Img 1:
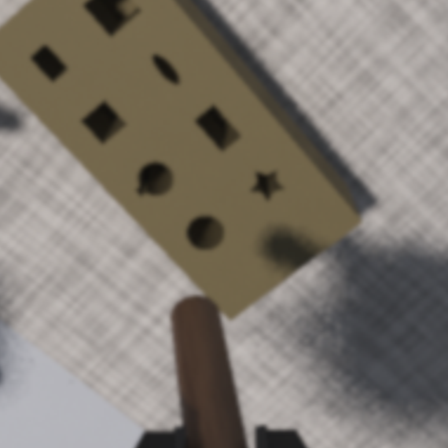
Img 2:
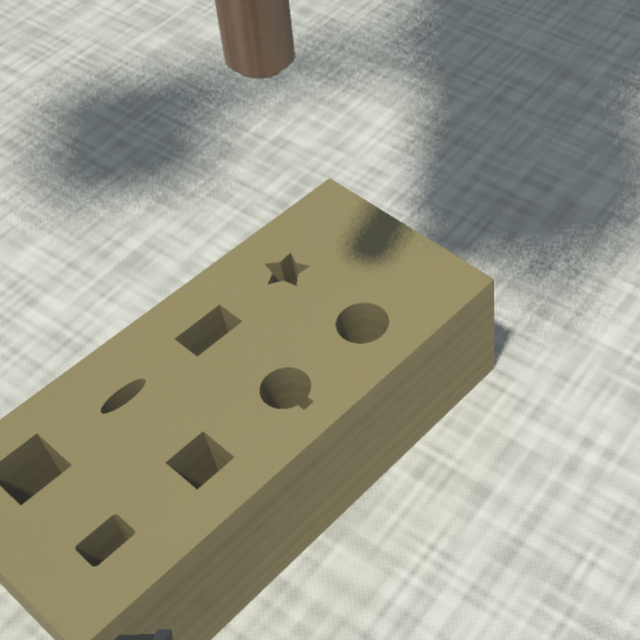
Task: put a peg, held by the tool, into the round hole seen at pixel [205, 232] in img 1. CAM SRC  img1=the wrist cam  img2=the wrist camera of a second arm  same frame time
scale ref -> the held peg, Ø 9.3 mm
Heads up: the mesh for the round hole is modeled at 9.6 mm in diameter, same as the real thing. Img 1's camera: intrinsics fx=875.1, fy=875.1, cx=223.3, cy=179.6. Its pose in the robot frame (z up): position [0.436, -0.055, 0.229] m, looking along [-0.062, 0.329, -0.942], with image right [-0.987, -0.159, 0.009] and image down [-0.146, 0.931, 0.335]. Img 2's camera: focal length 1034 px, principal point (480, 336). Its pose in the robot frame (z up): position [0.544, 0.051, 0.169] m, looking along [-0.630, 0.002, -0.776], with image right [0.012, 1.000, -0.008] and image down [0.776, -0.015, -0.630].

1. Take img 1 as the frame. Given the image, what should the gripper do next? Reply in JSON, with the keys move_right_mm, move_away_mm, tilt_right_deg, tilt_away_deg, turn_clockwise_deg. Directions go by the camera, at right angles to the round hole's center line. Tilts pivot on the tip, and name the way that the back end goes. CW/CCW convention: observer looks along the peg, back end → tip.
{"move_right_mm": 1.7, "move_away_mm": 8.1, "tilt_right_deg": -6, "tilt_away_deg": -3, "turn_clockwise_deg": 0}
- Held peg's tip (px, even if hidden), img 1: (194, 313)
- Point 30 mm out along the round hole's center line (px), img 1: (204, 286)
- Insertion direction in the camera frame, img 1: [-0.01, -0.34, 0.94]
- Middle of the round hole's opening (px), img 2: (362, 322)
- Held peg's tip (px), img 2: (261, 66)
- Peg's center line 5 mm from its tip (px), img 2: (256, 31)
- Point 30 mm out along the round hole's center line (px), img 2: (343, 199)
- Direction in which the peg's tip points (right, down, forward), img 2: [-0.02, 0.71, 0.70]
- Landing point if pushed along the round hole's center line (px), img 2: (317, 334)
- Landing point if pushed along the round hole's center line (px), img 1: (199, 202)
